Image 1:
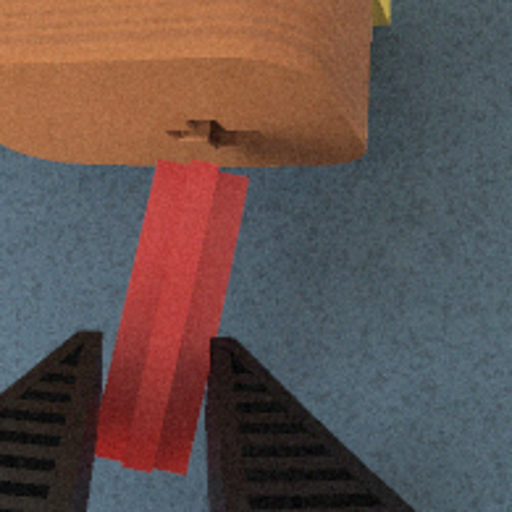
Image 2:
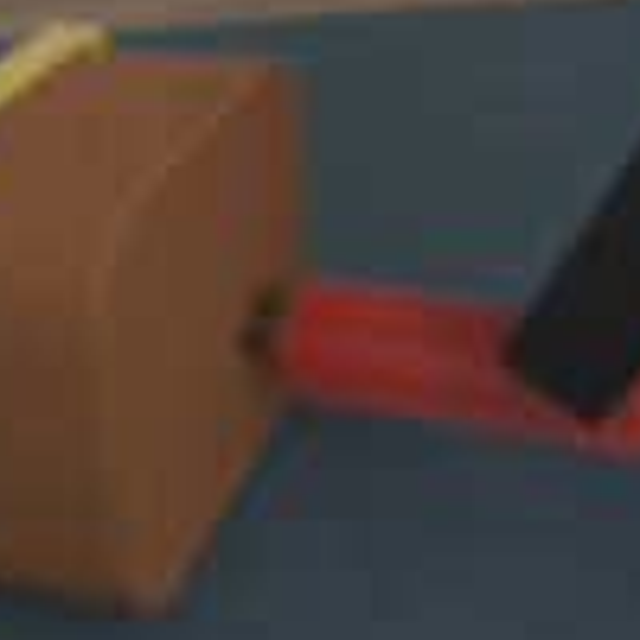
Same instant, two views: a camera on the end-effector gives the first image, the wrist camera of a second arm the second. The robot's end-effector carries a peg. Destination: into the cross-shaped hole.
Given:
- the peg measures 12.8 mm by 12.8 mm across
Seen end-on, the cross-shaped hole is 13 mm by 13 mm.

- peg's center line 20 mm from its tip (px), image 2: [468, 362]
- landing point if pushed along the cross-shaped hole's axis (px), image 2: [253, 329]
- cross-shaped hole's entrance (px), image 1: [216, 136]

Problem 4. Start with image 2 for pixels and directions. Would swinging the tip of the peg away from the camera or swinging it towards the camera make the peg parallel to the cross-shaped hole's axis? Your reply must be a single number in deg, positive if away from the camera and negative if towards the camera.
-4.7
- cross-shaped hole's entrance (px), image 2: [256, 326]
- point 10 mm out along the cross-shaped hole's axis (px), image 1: [208, 204]

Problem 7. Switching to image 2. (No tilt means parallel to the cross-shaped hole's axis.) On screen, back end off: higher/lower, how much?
Lower, 3.0°

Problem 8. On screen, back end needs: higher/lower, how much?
Higher, 3.0°

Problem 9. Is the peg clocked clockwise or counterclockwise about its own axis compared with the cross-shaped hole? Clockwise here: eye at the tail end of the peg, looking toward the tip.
clockwise

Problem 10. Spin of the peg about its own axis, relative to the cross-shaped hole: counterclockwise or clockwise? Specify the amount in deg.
clockwise, 24.4°
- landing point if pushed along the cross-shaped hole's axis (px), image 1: [207, 135]

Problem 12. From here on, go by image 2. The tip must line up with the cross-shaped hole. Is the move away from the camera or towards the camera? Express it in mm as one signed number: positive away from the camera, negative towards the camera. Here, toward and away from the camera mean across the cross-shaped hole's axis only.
1.3

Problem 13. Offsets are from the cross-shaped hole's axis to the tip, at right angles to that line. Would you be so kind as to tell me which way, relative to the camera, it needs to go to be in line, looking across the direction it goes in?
Away from the camera
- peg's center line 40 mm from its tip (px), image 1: [140, 450]
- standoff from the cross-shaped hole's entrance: 5.2 mm
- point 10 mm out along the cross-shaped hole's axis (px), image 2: [341, 335]
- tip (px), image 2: [297, 334]
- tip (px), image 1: [203, 170]
